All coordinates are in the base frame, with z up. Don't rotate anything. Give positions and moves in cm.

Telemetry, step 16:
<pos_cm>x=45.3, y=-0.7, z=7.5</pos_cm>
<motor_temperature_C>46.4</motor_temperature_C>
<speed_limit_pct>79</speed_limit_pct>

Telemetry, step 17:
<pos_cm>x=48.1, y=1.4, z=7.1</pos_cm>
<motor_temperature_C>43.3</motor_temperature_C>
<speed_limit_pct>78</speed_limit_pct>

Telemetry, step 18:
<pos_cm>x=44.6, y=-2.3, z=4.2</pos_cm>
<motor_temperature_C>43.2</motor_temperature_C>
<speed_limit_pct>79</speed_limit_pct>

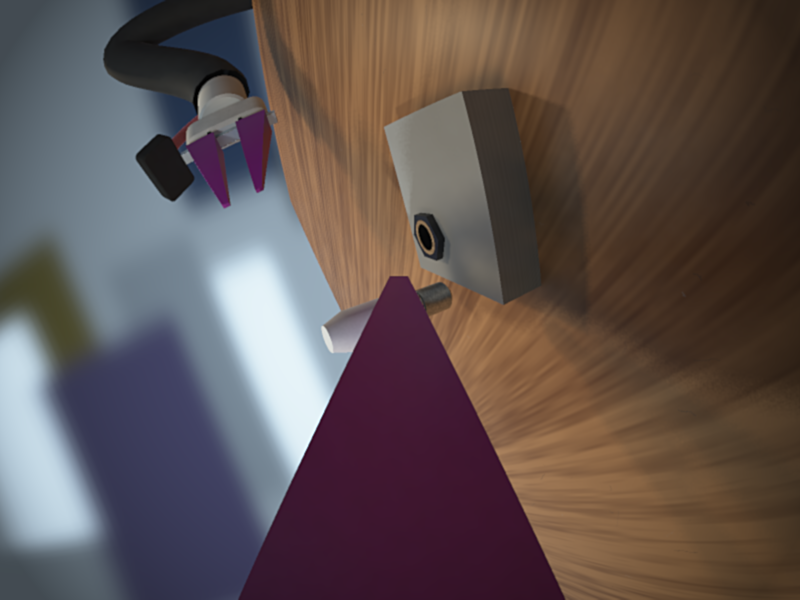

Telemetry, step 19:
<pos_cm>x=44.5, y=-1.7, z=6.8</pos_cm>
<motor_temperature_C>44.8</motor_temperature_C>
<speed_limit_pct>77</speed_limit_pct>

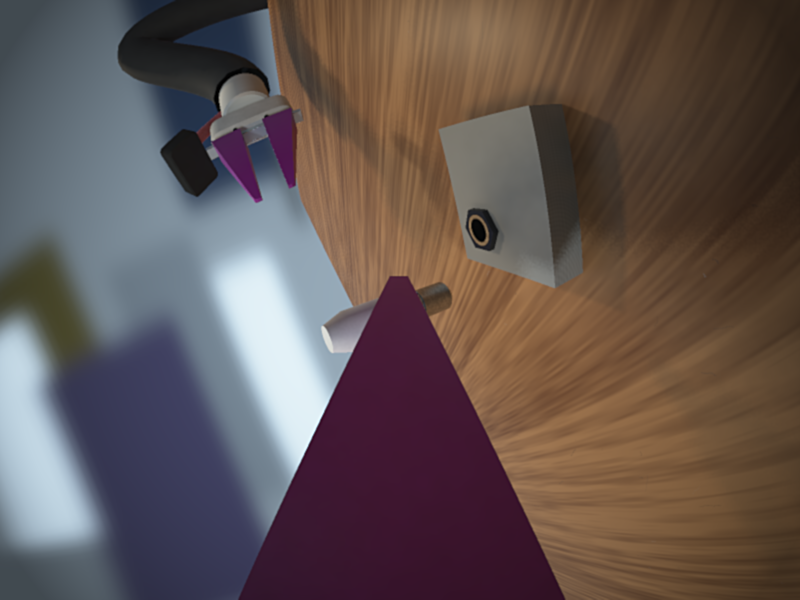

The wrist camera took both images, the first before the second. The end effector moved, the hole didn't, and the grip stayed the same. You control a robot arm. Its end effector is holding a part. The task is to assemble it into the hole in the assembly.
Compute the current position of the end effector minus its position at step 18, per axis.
x=-0.1, y=0.6, z=2.6
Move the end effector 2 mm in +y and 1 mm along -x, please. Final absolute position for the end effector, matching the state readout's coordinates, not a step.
x=44.4, y=-1.5, z=6.8
